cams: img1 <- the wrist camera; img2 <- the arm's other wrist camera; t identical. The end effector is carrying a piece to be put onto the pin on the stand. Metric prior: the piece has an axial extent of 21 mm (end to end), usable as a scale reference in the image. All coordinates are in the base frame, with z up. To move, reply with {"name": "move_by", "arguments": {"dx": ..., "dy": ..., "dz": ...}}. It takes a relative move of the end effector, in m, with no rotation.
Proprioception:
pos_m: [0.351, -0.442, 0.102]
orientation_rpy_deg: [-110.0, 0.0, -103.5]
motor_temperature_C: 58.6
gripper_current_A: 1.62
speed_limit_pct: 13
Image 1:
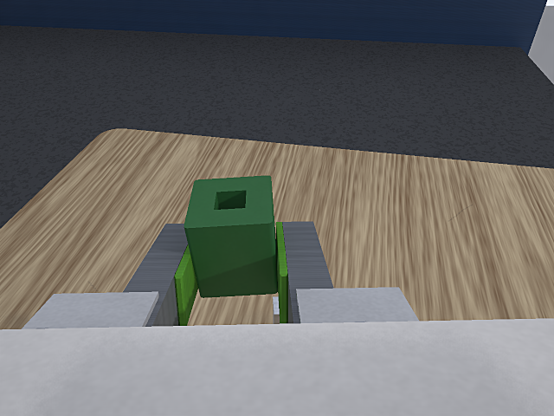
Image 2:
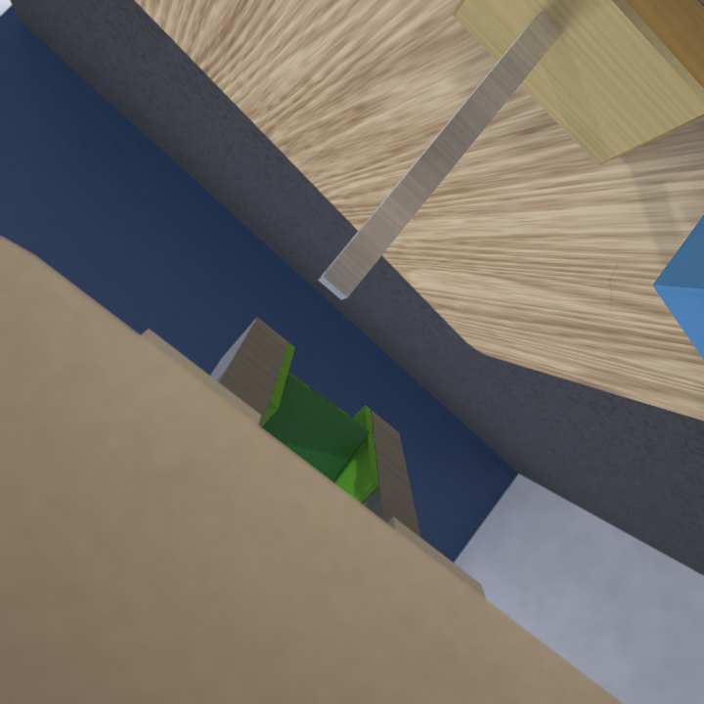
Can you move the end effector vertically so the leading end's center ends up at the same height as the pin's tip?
{"name": "move_by", "arguments": {"dx": 0.000, "dy": 0.000, "dz": -0.017}}
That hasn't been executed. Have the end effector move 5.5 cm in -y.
{"name": "move_by", "arguments": {"dx": 0.000, "dy": -0.055, "dz": 0.000}}
